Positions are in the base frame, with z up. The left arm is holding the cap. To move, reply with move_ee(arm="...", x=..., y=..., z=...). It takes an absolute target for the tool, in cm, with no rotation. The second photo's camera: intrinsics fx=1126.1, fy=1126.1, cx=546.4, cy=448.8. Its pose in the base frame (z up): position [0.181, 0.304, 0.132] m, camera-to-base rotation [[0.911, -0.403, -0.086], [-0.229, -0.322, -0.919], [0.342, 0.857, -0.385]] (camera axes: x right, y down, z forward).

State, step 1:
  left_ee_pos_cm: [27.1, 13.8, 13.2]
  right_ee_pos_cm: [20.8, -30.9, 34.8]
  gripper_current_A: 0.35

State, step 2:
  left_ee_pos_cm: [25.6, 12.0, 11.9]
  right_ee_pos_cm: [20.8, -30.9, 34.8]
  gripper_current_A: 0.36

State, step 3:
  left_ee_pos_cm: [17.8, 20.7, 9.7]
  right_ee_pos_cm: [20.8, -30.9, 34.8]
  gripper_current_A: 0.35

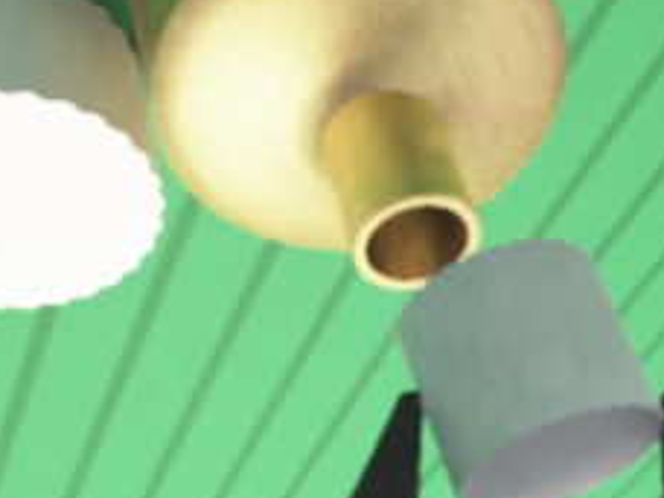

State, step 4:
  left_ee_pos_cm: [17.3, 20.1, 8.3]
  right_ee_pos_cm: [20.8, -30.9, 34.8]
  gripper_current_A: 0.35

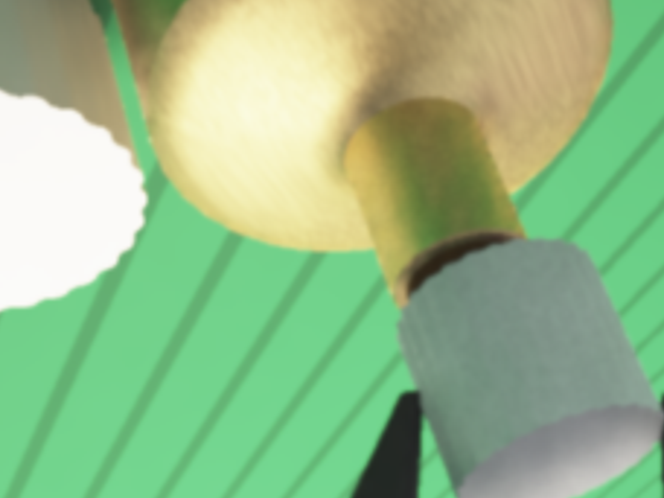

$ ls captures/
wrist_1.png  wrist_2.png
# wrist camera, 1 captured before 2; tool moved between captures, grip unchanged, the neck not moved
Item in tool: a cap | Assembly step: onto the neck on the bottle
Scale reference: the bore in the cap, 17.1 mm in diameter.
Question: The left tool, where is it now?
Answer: [17.3, 20.1, 8.3]
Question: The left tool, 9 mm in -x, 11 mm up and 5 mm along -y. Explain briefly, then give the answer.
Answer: Now at [17.3, 20.1, 8.3]
Move by [-0.9, -0.5, 1.1]
x: 17.3 - 0.9 = 16.4
y: 20.1 - 0.5 = 19.6
z: 8.3 + 1.1 = 9.4
Answer: move_ee(arm="left", x=16.4, y=19.6, z=9.4)
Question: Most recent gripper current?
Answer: 0.35 A
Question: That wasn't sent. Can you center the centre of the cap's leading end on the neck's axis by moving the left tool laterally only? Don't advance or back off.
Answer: move_ee(arm="left", x=17.1, y=20.1, z=8.3)
